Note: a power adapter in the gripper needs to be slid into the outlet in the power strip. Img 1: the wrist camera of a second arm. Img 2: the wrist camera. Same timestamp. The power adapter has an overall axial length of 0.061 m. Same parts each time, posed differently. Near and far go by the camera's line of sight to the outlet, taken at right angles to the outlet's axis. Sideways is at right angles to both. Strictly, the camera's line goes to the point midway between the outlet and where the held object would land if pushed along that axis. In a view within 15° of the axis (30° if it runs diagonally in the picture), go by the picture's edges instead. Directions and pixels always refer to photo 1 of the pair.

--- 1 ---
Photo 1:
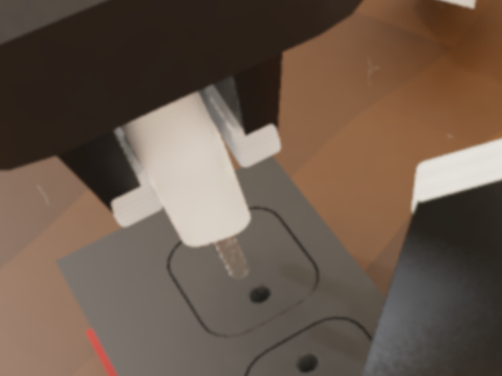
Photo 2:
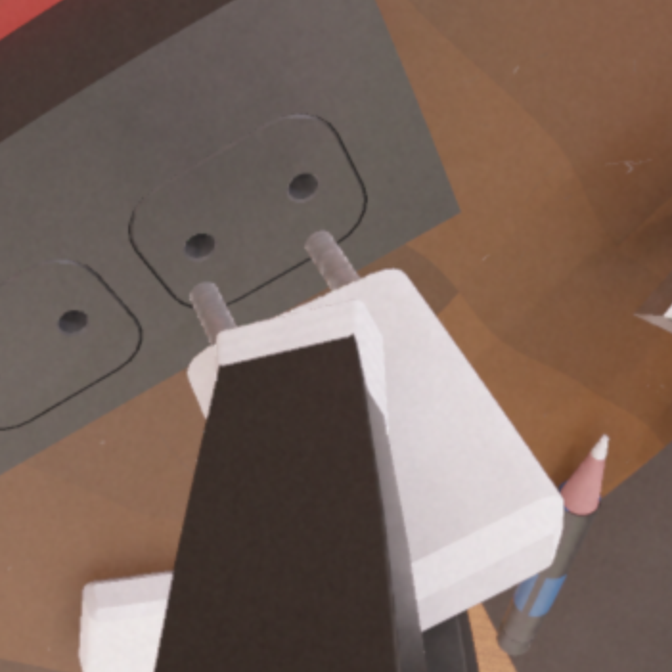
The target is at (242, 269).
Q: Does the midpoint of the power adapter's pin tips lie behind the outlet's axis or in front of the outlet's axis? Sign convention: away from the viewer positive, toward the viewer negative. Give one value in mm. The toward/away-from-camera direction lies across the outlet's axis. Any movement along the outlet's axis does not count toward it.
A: -2.1

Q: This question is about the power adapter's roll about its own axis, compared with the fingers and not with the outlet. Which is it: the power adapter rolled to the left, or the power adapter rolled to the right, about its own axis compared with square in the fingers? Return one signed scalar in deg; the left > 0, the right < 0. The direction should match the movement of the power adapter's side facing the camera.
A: +11

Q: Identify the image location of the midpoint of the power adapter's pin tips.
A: (231, 245)

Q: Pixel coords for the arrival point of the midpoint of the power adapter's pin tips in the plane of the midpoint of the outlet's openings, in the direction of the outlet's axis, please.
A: (246, 274)

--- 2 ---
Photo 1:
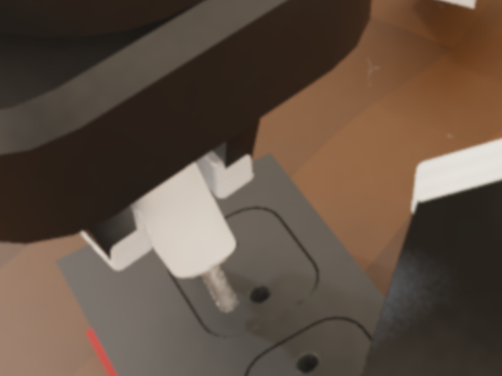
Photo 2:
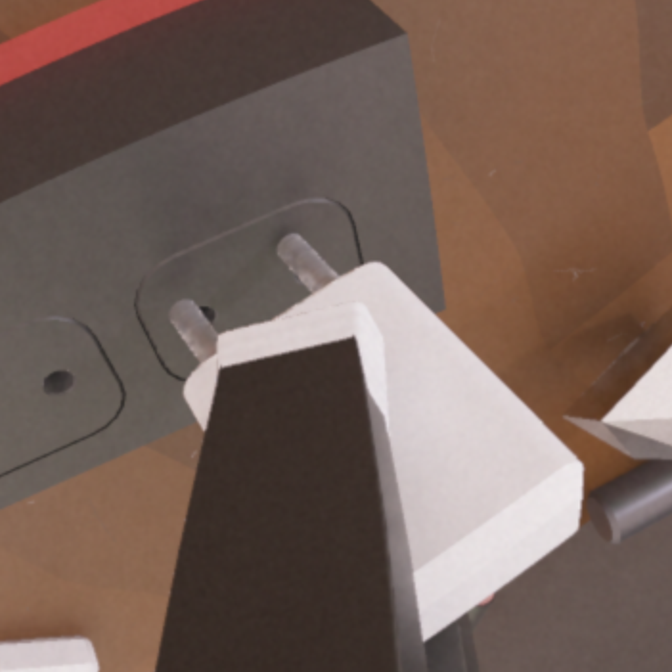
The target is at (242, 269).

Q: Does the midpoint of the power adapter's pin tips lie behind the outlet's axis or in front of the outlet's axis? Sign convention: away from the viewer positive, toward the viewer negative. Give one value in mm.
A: -2.9

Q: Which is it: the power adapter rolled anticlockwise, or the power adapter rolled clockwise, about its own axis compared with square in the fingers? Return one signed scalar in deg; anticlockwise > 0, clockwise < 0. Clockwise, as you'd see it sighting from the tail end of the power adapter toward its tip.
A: -9

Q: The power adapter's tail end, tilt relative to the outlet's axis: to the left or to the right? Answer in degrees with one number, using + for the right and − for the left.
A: 0

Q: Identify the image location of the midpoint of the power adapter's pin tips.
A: (213, 285)

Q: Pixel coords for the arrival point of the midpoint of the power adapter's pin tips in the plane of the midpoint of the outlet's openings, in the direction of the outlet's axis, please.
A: (216, 291)

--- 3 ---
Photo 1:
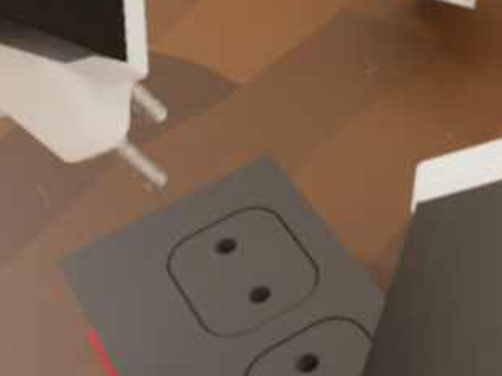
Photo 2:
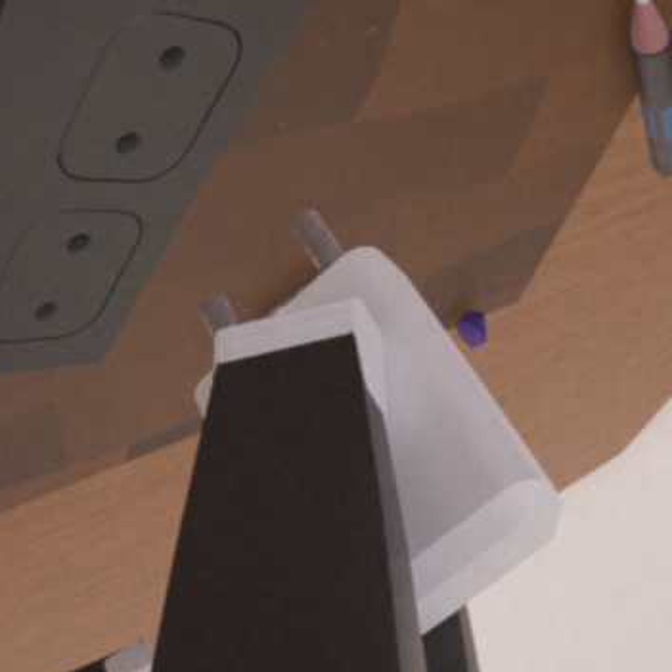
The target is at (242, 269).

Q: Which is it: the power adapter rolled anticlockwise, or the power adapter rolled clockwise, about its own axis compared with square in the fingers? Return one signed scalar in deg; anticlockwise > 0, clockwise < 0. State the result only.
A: +14

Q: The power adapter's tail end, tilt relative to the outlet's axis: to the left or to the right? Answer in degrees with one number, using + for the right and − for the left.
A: -16

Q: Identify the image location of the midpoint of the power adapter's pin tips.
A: (159, 149)

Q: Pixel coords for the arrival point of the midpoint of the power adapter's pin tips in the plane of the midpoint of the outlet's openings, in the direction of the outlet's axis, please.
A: (226, 275)

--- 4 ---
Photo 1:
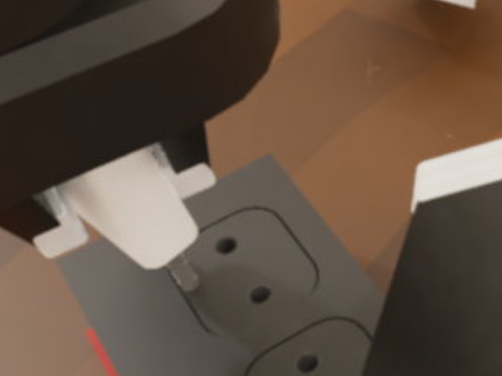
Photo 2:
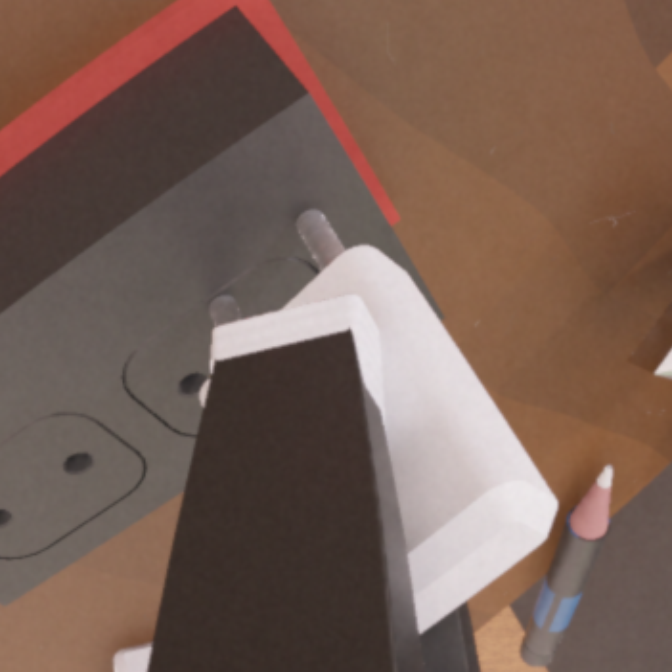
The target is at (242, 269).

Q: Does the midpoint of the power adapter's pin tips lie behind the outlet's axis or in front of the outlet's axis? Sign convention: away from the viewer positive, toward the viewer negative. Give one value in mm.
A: +11.7

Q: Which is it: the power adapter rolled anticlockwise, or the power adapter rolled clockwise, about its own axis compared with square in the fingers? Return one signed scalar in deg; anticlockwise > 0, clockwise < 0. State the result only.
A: +18

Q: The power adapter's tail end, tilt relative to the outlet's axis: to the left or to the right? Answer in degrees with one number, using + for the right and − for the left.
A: -2

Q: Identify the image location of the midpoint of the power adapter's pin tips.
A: (166, 265)

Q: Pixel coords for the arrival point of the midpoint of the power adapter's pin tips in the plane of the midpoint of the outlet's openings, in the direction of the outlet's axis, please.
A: (167, 266)

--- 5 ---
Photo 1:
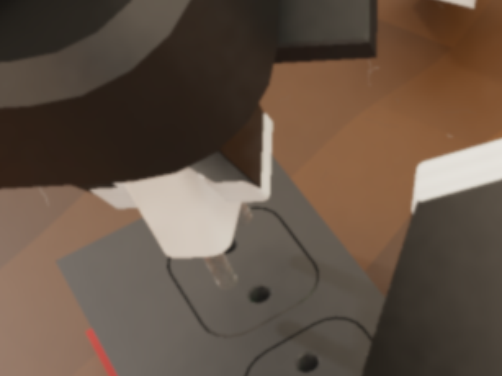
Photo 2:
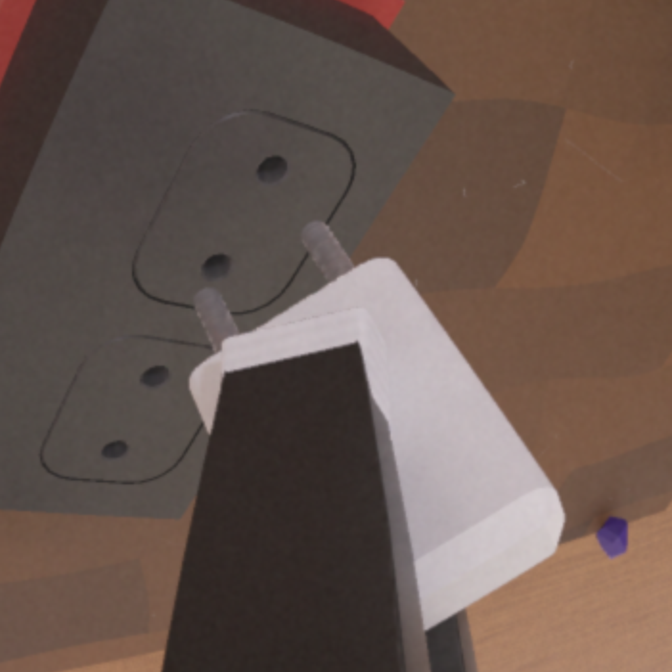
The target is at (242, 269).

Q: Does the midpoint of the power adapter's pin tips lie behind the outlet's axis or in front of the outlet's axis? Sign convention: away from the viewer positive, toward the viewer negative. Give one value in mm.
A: -2.1

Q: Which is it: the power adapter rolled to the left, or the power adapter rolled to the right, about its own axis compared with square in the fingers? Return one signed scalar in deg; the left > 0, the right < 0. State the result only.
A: 0

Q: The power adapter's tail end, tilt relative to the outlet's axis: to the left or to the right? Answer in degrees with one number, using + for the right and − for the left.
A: 0

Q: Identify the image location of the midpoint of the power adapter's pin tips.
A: (236, 251)

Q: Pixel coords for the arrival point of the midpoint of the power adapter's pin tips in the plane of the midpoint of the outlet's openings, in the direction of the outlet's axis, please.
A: (247, 273)

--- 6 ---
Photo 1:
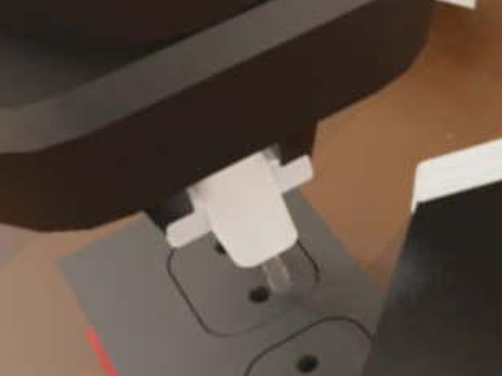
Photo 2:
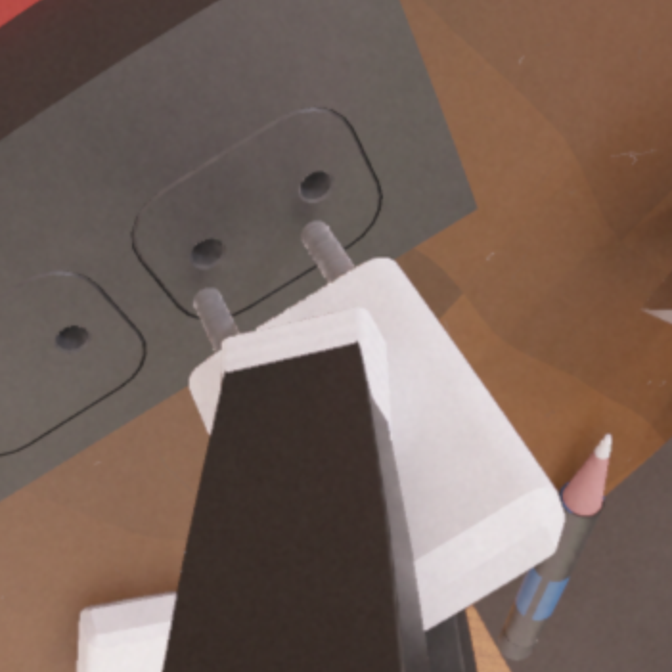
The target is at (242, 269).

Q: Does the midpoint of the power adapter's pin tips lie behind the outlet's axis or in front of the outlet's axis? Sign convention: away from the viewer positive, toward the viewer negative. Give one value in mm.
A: -3.3

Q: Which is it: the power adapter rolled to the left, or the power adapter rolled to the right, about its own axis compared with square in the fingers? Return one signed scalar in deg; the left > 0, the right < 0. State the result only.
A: 0

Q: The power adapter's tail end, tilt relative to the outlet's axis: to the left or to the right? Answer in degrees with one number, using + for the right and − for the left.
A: 0

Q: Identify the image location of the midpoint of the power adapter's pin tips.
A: (265, 262)

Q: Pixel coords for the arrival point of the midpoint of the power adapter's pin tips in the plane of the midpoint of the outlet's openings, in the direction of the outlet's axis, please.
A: (268, 268)
